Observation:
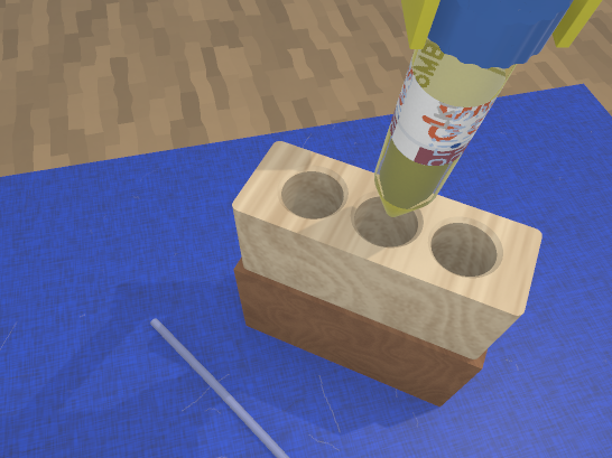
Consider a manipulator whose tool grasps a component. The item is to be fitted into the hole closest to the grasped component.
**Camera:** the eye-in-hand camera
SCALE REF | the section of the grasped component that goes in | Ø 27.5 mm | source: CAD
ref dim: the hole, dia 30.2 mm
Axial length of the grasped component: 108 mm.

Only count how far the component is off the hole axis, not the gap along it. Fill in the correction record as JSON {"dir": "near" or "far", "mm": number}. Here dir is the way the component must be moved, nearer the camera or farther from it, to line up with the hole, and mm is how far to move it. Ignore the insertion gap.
{"dir": "near", "mm": 3.6}
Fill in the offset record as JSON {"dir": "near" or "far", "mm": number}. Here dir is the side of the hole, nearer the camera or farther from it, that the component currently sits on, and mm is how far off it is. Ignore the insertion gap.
{"dir": "far", "mm": 3.6}
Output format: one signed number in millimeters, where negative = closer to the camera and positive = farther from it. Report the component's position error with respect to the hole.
3.6
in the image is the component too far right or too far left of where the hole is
too far right
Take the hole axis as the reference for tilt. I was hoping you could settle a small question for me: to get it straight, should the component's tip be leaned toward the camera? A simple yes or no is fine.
Yes
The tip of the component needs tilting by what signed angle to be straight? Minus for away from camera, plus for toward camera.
+10°
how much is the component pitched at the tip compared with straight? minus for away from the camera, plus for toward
-10°
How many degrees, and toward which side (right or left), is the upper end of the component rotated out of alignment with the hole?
4° to the right
